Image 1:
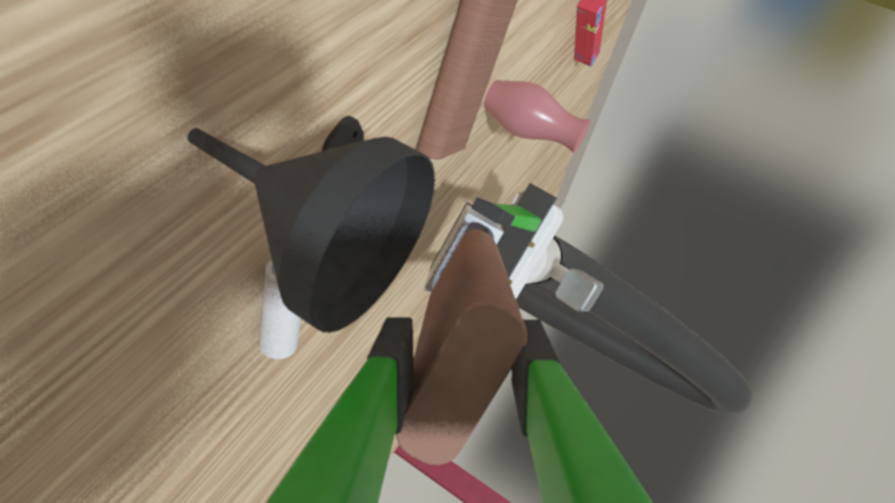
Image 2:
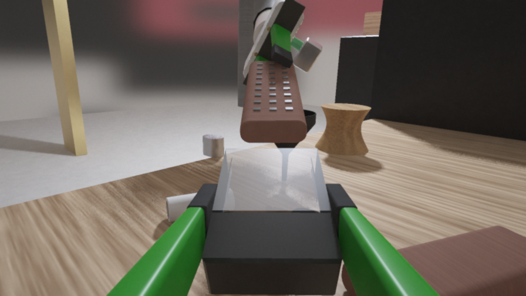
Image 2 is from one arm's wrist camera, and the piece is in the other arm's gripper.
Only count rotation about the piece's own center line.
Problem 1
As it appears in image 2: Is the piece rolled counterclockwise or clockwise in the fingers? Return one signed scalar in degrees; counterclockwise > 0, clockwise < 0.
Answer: 29

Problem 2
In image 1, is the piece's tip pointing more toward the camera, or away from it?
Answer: Away
